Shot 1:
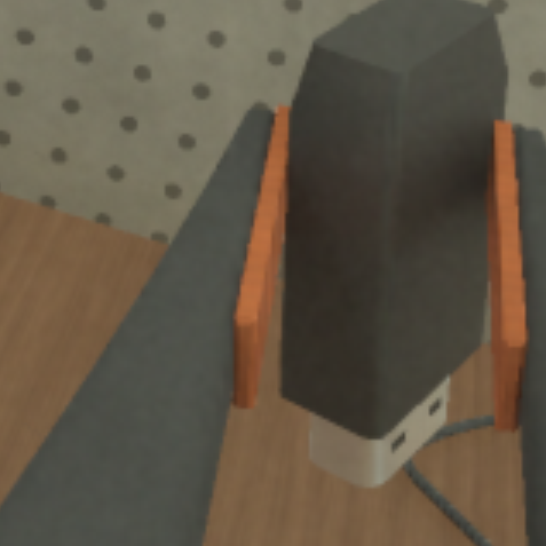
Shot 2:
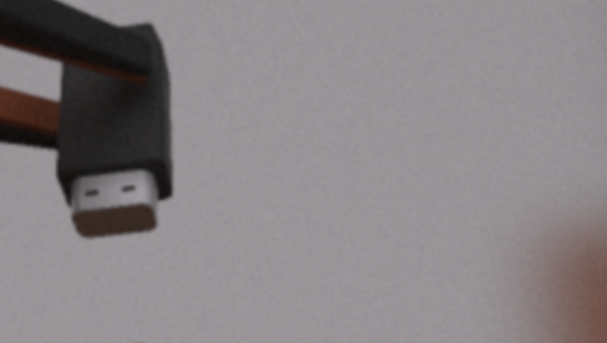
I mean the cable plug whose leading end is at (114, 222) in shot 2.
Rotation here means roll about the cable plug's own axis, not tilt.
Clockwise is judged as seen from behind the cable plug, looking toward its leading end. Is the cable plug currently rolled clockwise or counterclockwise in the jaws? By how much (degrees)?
Clockwise, 31°
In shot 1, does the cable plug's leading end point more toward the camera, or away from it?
Away
